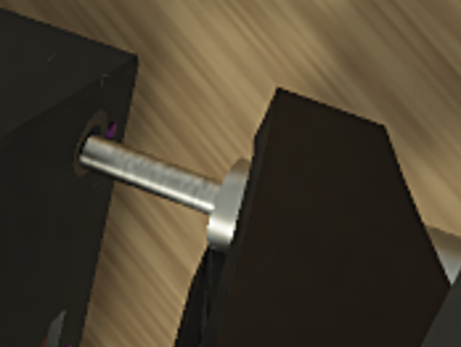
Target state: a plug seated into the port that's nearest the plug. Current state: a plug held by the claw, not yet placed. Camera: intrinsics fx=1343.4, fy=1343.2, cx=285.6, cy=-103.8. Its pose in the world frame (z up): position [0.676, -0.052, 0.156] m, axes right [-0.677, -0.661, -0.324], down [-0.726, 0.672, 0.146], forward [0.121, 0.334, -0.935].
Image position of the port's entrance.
(90, 143)

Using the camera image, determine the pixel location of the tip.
(84, 149)

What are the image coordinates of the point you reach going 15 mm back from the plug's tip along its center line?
(202, 193)

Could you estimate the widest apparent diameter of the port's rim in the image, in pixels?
41 px

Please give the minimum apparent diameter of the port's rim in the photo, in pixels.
14 px

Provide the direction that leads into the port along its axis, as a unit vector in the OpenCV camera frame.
[-0.92, -0.28, 0.28]

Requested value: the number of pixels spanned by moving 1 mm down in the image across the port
8.6

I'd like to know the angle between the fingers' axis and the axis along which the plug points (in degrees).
70 deg

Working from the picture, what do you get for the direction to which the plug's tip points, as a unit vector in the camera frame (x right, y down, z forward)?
[-0.92, -0.28, 0.28]

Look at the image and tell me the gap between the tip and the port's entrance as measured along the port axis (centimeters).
0.17 cm

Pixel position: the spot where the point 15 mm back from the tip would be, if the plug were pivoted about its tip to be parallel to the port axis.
(202, 193)

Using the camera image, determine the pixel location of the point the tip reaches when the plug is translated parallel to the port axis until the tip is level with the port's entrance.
(71, 144)

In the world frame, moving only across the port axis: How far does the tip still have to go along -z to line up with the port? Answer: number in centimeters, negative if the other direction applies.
0.55

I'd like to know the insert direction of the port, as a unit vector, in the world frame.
[0.86, 0.52, 0.00]

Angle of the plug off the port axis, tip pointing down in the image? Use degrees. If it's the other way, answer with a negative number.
0

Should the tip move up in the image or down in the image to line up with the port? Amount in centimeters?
up, 0.09 cm

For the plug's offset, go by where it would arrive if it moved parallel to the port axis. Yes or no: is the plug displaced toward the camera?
Yes

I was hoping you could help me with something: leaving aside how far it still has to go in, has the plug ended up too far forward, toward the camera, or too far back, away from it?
forward
